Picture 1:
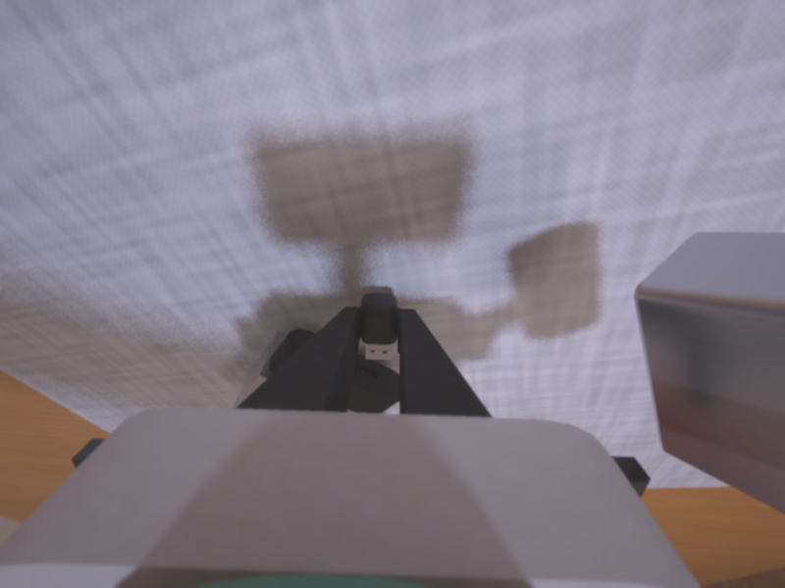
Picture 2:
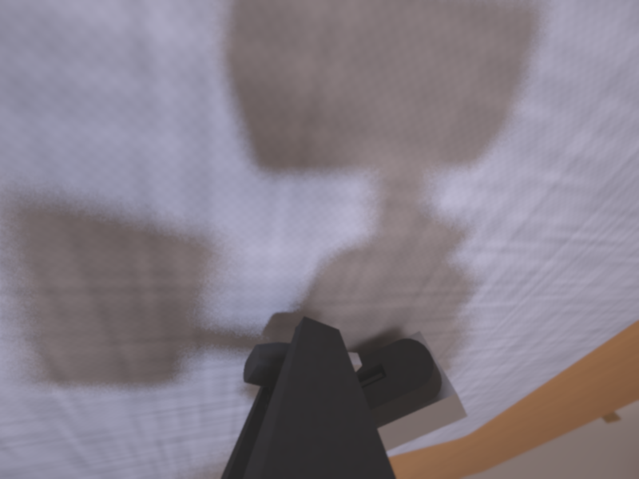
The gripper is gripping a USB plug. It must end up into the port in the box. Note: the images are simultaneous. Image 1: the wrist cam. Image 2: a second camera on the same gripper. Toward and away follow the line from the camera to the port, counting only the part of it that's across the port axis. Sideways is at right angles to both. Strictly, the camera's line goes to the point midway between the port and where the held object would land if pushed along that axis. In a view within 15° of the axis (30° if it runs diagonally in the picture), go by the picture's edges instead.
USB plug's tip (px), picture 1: (378, 356)
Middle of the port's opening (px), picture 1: (365, 370)
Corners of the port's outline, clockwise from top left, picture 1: (355, 361), (377, 371), (376, 379), (354, 370)
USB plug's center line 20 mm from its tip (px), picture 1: (379, 325)
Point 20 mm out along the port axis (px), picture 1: (389, 350)
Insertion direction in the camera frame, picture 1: [-0.58, 0.59, 0.56]
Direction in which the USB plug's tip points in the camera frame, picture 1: [-0.03, 0.76, 0.65]
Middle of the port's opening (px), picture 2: (369, 376)
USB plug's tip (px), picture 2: (350, 369)
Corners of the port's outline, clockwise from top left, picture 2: (352, 377), (381, 363), (386, 376), (356, 390)
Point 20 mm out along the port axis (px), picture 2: (348, 359)
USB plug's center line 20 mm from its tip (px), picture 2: (297, 366)
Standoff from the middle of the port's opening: 14 mm
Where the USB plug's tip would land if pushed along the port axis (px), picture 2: (365, 380)
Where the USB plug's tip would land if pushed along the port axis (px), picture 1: (362, 370)

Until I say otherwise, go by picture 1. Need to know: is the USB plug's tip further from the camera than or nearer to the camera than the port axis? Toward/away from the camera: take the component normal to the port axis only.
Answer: Nearer

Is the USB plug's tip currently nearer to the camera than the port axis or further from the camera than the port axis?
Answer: Nearer

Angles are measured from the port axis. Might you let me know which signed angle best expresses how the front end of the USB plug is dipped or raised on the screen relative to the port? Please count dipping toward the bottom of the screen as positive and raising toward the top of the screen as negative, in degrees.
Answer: +28.4°

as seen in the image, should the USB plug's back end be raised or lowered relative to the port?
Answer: it should be lowered.

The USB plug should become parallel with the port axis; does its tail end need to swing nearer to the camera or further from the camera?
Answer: Further

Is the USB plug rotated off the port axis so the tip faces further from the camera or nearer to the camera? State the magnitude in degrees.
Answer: 19.1° further

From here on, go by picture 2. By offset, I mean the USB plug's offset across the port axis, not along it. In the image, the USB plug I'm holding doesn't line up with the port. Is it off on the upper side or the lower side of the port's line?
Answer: lower

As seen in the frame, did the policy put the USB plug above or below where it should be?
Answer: Below

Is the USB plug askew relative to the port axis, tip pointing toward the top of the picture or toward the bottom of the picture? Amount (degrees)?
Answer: 6.9° up

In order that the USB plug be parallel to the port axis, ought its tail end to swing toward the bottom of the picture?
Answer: No
